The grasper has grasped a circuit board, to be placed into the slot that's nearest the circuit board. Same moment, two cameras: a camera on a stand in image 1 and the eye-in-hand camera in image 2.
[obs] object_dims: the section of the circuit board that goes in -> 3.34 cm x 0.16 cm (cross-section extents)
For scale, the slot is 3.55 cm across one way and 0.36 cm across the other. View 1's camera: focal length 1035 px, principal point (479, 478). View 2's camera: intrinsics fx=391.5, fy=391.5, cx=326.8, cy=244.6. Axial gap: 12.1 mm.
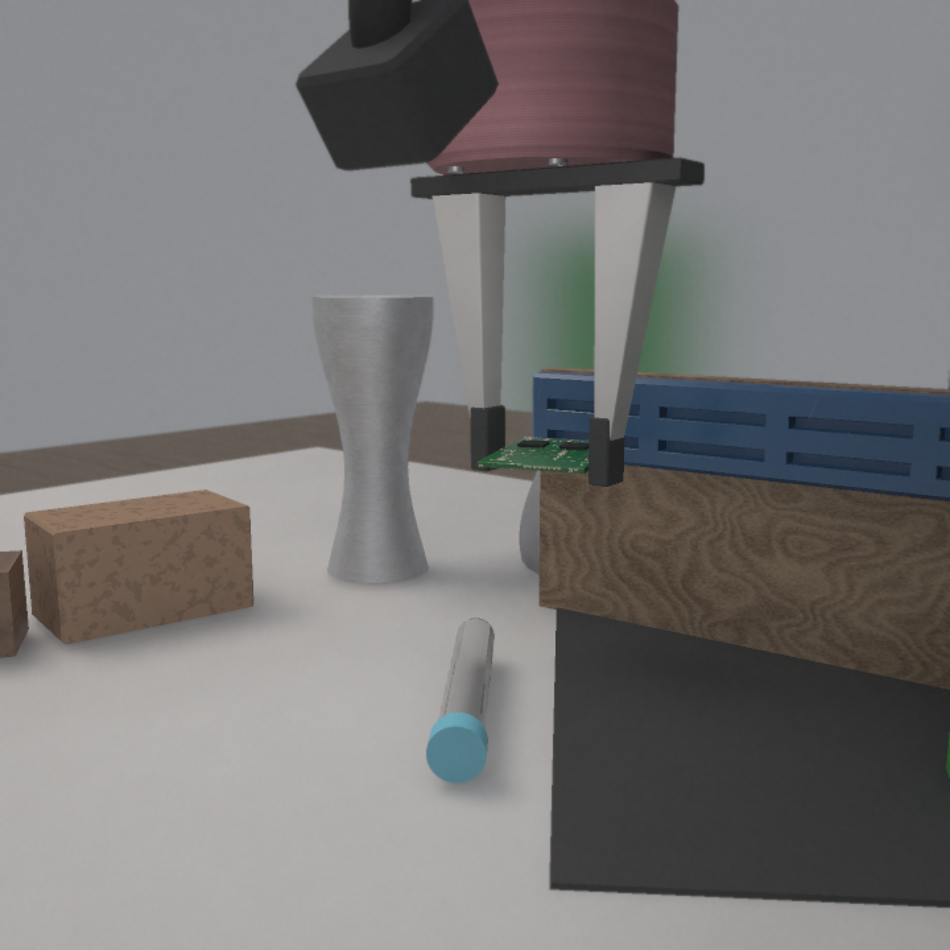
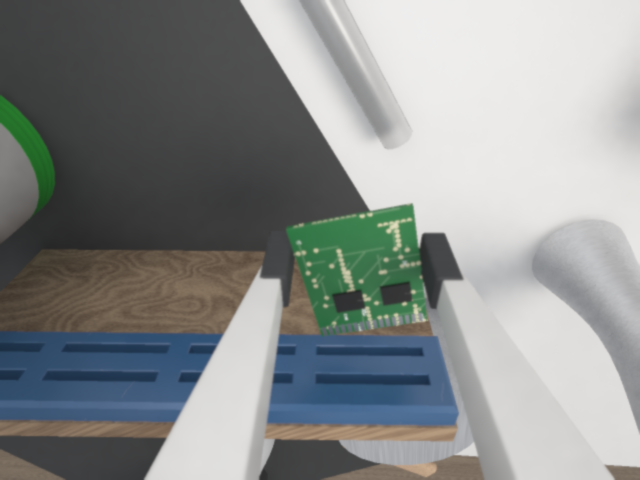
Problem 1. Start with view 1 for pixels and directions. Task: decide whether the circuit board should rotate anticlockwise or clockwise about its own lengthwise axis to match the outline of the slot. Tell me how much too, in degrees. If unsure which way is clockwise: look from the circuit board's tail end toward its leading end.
0 deg
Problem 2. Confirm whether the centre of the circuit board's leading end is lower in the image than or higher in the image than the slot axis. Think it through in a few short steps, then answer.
Leading end at (571, 441), slot at (591, 439)
Gap along the axis ≈ 12.1 mm
Pushed straight in, it lands at (590, 437)
Its miss has a component of 2.3 px toward the top of the picture
Scale that way ≈ 2.94 px/mm
Offset = 2.3 / 2.94 = 0.8 mm
Answer: Higher
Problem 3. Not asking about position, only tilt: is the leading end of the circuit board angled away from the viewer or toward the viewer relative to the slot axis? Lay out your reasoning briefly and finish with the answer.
If it were straight, the circuit board would be seen about 32° from end-on
It's seen about 21° from end-on
Its tail end leans 32 - 21 = 11° toward the viewer, so its leading end points away from the viewer
Answer: Away
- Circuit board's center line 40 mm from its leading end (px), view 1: (530, 466)
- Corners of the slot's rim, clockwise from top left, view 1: (546, 429), (638, 438), (638, 449), (546, 440)
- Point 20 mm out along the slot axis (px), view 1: (560, 446)
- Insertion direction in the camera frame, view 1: [0.58, -0.15, 0.80]
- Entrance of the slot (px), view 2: (369, 350)
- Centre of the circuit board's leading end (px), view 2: (373, 327)
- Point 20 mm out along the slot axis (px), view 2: (373, 308)
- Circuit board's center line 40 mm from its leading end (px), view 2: (349, 219)
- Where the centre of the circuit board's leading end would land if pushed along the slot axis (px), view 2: (370, 352)
